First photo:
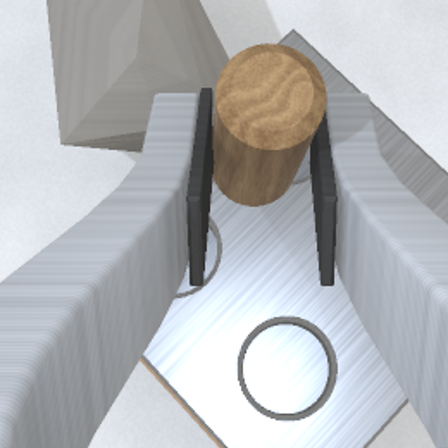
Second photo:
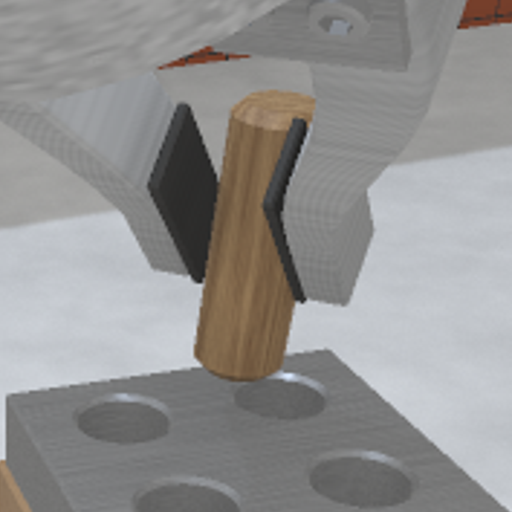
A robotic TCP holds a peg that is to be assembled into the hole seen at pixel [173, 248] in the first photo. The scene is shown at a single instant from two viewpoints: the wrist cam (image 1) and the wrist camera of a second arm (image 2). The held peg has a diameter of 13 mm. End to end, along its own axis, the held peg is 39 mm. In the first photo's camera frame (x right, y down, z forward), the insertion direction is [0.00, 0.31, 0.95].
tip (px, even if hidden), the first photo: (252, 166)
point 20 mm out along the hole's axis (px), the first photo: (160, 229)
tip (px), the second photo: (236, 366)
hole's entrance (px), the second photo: (123, 418)
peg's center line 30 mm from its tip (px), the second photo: (271, 167)
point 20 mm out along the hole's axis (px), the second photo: (130, 291)
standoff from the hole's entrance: 6 mm
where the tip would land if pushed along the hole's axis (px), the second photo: (232, 403)
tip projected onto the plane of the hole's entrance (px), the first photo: (253, 174)

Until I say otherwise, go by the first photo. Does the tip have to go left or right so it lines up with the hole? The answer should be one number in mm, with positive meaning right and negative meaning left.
-12

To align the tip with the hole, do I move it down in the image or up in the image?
down

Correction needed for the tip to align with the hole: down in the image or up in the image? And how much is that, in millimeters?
down, 12 mm

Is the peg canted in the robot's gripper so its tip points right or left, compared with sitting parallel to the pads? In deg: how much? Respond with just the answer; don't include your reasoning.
left, 4°

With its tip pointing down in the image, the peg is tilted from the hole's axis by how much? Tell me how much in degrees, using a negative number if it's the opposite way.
1

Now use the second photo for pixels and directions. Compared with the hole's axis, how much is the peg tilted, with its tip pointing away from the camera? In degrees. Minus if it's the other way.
1

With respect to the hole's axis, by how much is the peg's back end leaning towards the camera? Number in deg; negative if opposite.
1
